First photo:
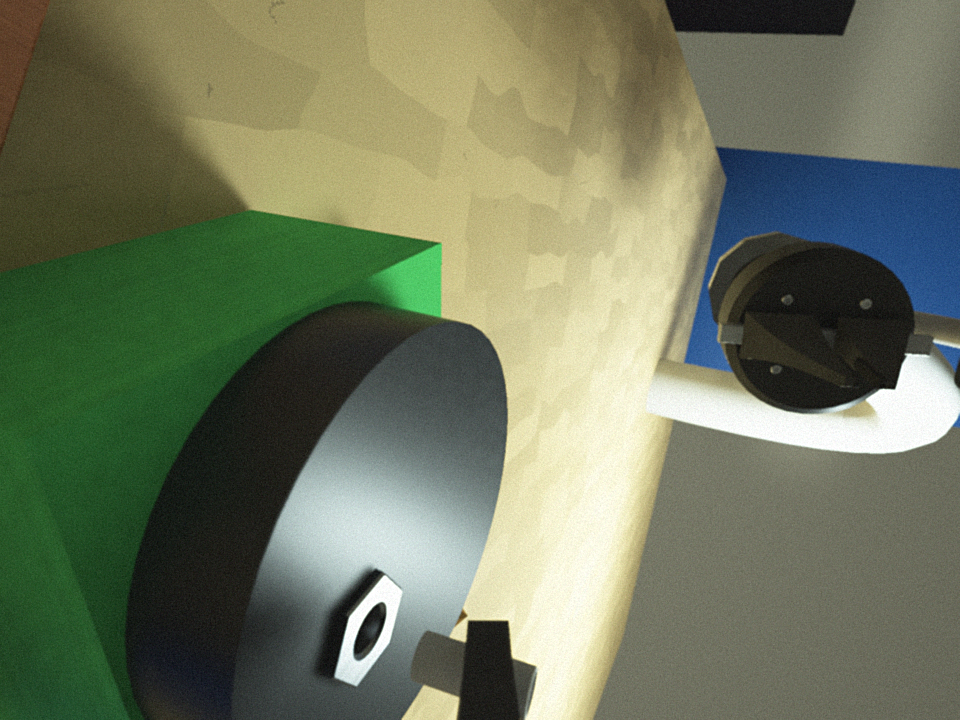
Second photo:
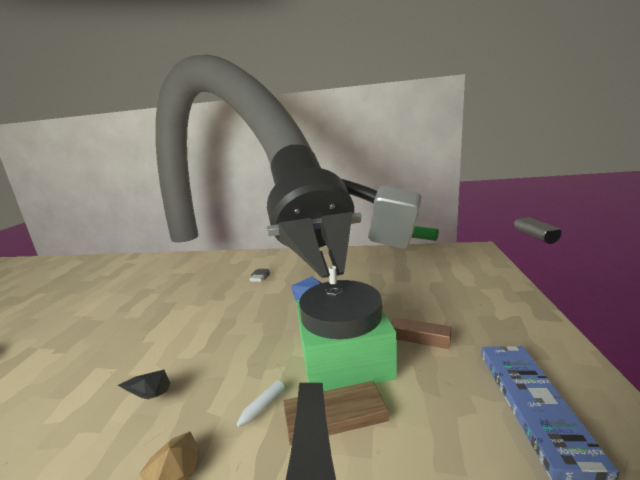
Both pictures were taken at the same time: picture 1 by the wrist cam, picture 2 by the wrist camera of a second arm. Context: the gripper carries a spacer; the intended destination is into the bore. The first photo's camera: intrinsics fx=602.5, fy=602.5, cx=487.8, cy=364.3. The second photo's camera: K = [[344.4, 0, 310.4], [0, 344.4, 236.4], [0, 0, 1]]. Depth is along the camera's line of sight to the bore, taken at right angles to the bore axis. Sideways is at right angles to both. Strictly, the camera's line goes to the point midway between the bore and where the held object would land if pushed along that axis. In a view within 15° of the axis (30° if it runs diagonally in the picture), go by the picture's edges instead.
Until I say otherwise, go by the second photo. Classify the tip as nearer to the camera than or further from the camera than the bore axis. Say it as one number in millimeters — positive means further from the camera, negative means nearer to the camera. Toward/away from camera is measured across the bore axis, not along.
-0.1

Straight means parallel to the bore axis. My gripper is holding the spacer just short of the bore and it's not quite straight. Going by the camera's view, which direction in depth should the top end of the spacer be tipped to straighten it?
Away from the camera

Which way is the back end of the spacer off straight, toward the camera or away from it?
Toward the camera, by 6°.
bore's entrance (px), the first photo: x=370, y=630
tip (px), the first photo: x=420, y=655
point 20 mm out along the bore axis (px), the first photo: x=512, y=697
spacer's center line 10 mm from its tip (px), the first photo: x=496, y=681
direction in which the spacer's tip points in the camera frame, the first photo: [-0.94, -0.18, 0.28]
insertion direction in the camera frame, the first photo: [-0.90, -0.23, 0.37]
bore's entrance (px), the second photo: x=334, y=289
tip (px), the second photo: x=333, y=282
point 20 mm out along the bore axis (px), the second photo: x=332, y=268
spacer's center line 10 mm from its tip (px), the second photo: x=332, y=272
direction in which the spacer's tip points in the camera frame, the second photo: [0.07, 0.90, 0.43]
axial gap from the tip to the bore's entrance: 7.5 mm
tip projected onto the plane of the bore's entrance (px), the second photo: x=333, y=290
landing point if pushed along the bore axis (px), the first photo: x=371, y=631

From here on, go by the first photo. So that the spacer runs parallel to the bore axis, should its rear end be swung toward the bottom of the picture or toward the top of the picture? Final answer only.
down

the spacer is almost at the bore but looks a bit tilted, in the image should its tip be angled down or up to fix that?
its tip should be angled up.
